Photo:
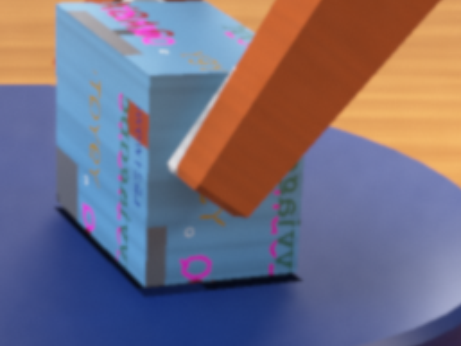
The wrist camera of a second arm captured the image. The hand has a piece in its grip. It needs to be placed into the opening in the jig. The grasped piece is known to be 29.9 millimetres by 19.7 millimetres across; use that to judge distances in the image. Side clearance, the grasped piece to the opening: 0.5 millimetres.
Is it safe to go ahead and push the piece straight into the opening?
Yes. It's lined up and straight, so slide it straight in.
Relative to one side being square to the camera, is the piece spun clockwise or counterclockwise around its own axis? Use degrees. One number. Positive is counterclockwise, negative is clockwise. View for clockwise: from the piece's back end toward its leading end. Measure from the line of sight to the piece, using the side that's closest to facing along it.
23
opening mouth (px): (175, 243)
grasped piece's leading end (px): (174, 235)
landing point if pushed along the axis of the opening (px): (173, 243)
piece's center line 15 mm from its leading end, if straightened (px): (177, 118)
